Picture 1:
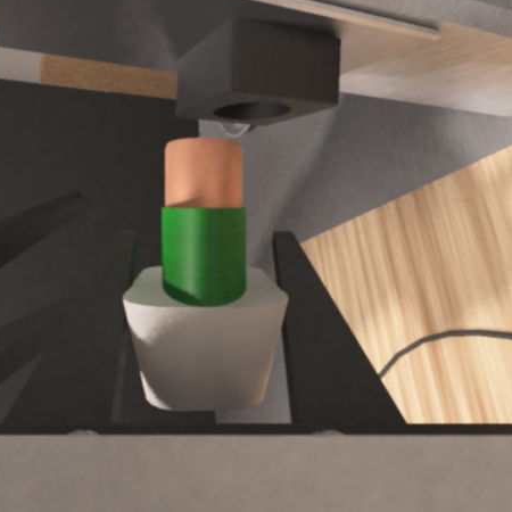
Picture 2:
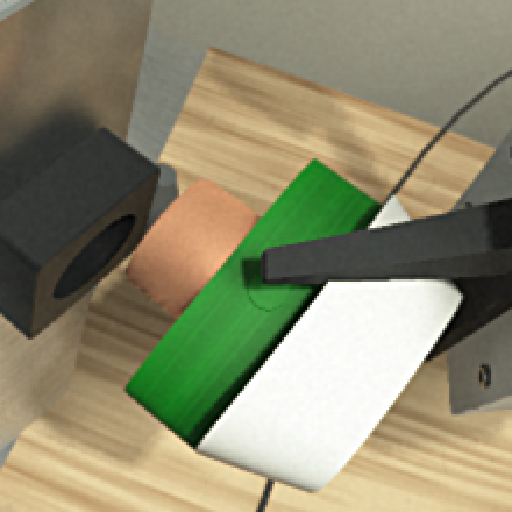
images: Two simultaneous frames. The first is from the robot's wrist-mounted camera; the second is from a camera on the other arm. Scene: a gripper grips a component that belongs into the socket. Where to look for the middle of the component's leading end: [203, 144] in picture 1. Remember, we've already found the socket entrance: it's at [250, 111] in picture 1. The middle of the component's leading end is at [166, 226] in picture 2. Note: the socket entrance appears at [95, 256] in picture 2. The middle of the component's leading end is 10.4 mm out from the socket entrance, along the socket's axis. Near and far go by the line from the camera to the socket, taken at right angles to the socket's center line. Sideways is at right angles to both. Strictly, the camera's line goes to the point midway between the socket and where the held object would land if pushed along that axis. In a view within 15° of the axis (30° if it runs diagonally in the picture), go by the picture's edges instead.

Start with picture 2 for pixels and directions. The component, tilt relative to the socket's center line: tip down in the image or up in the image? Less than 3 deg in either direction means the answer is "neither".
neither
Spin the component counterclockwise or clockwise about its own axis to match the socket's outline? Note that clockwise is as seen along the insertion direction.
clockwise
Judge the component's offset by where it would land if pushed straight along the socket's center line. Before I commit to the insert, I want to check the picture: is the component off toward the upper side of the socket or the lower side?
It's off toward the upper side in the picture.
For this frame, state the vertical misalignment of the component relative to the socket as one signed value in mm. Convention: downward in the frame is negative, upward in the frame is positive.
+13.3 mm
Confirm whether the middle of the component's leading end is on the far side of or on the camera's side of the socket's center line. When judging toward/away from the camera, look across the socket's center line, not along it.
camera's side
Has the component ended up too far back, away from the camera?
No
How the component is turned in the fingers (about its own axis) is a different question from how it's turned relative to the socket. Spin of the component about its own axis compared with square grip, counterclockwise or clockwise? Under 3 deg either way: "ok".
ok
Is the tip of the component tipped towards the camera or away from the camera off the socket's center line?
towards
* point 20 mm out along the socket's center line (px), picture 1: [247, 188]
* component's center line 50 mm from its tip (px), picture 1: [203, 356]
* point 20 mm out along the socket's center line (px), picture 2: [169, 316]
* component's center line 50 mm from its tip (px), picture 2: [373, 386]
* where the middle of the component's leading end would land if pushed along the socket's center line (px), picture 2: [125, 195]
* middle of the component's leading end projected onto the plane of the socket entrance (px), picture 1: [205, 100]
